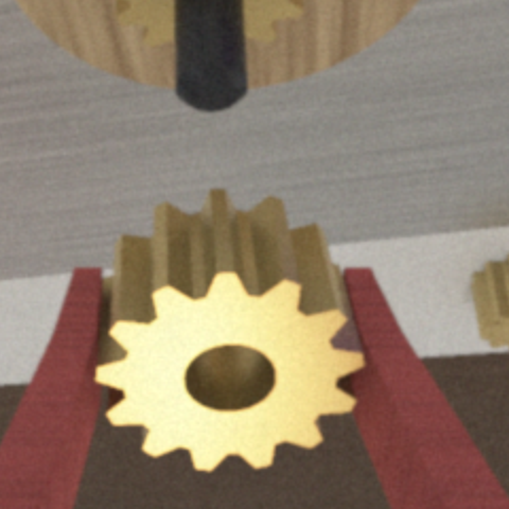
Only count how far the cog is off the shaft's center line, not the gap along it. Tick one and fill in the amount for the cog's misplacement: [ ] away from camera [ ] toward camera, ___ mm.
Away from camera, 3.5 mm
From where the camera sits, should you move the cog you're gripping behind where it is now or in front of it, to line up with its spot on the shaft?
In front
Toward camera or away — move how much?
3.5 mm toward the camera.
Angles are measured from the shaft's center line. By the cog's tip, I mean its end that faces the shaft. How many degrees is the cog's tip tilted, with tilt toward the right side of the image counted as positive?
-2°
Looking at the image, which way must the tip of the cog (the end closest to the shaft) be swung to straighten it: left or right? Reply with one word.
right
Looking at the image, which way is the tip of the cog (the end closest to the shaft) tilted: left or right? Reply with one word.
left
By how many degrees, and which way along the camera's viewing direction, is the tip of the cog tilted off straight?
25° away from the camera
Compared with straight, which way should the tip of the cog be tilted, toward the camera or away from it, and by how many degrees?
Toward the camera, 25°
